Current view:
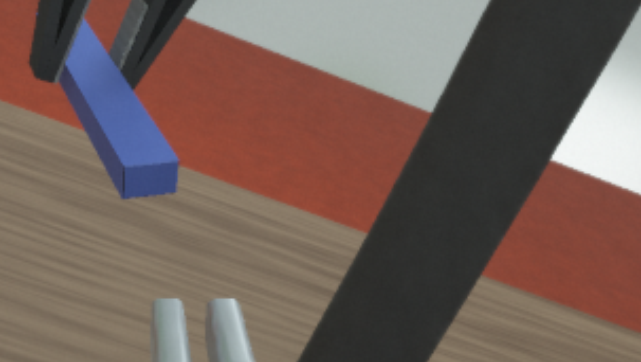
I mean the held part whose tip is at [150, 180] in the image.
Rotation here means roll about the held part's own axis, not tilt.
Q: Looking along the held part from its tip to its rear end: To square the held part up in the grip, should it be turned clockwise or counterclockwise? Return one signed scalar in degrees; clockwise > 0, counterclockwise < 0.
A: 21
